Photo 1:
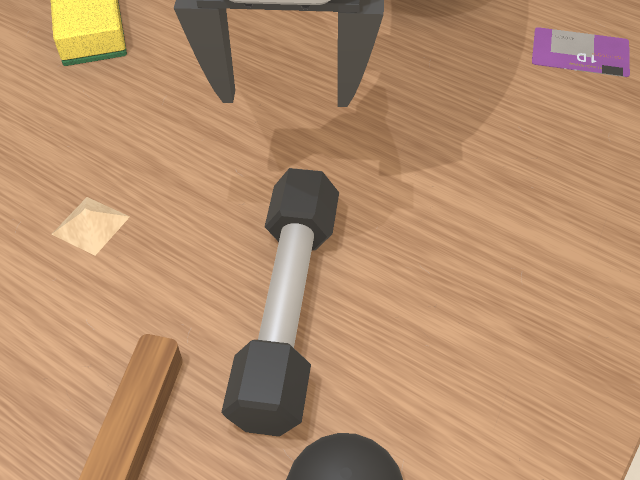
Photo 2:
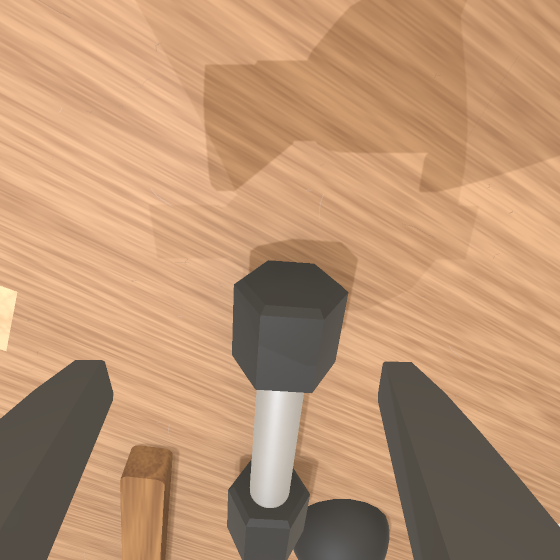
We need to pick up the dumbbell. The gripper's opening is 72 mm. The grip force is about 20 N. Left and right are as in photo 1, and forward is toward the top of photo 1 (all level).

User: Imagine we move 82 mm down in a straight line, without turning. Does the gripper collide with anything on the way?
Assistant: No
